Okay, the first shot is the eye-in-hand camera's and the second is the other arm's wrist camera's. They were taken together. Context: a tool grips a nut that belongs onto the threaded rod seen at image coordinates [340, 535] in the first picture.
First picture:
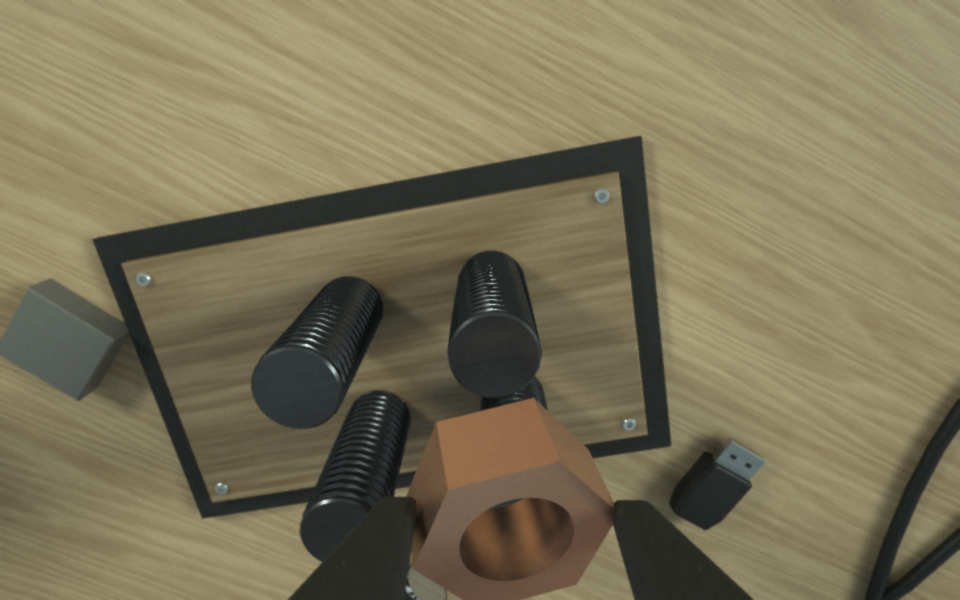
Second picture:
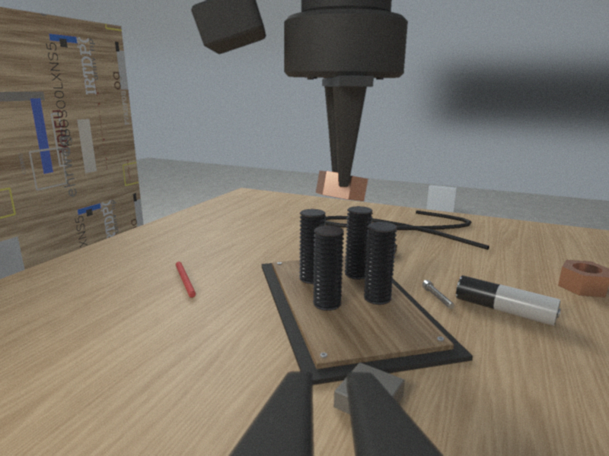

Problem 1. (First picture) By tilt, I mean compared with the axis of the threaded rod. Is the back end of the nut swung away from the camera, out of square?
Yes

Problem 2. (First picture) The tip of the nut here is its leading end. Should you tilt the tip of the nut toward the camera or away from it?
away

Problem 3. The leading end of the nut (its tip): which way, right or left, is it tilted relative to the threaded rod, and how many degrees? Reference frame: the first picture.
Left, 12°

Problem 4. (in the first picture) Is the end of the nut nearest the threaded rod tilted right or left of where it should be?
left

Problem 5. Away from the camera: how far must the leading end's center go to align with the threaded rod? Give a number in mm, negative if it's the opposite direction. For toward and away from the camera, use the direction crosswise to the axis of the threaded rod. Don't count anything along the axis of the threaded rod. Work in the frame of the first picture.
31
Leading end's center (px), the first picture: (497, 470)
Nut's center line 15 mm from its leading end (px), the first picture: (515, 531)
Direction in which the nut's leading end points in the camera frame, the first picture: [-0.17, -0.47, 0.87]
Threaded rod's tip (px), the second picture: (382, 226)
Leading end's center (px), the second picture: (339, 197)
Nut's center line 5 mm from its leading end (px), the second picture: (340, 190)
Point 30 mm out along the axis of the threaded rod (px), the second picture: (385, 182)
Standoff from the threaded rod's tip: 11 mm
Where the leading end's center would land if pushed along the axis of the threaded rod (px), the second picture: (338, 211)
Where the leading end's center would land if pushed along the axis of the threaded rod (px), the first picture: (496, 440)

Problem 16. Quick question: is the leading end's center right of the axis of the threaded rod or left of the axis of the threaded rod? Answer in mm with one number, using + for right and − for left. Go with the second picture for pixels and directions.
-31
